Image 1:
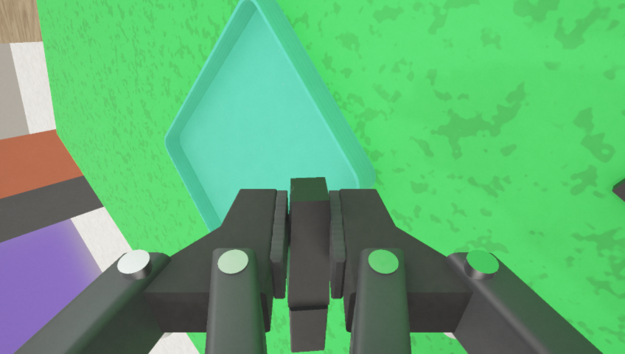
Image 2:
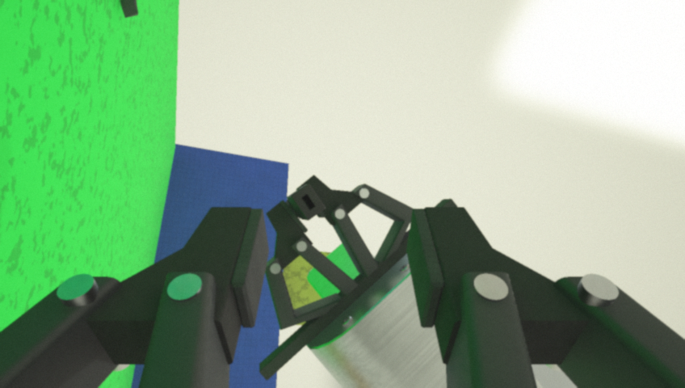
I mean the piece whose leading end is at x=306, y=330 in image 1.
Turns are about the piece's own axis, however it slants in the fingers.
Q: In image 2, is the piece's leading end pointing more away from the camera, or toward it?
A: toward
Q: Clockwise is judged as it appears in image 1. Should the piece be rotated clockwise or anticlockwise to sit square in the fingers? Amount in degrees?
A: clockwise, 5 deg
